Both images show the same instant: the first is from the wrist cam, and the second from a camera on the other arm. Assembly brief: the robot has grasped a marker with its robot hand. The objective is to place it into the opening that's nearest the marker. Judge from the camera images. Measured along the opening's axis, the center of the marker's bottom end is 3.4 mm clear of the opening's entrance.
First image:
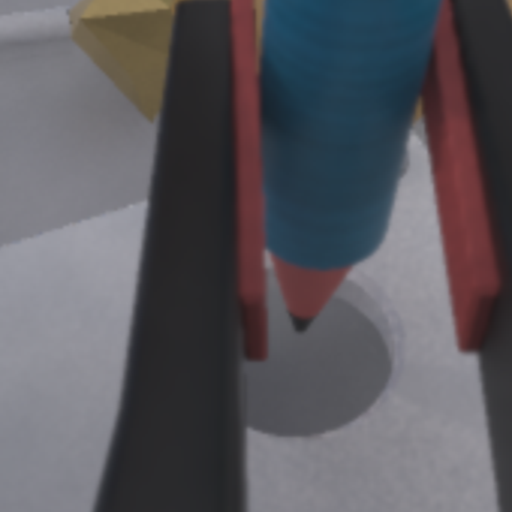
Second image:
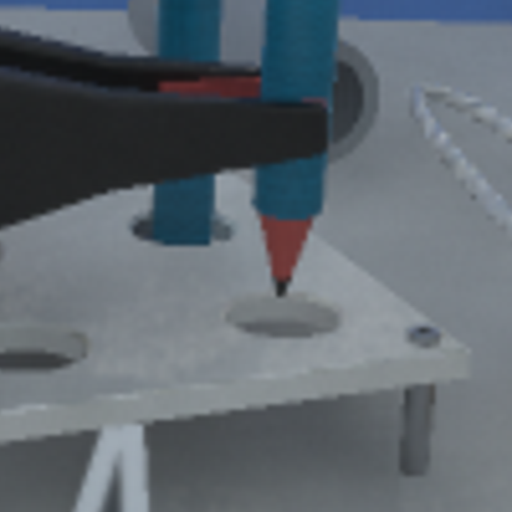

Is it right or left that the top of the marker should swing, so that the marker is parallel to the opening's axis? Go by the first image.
left
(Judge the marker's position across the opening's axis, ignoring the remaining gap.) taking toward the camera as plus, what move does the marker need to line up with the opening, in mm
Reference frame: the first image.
-0.7 mm
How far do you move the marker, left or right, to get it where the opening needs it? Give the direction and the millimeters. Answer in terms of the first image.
0.7 mm left
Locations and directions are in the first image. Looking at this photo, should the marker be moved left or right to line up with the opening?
It should be moved left.
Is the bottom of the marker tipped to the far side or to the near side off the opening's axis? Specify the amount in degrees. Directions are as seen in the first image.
1° to the near side
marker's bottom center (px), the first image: (300, 327)
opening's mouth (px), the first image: (293, 340)
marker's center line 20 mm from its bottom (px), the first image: (322, 187)
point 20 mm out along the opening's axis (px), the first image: (292, 210)
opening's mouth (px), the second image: (283, 313)
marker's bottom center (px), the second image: (280, 296)
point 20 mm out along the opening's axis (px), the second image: (289, 202)
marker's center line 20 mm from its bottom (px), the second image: (288, 187)
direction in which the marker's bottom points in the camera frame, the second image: [-0.02, 0.89, 0.45]
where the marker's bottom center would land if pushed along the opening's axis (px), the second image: (279, 314)
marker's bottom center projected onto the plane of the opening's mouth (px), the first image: (300, 346)
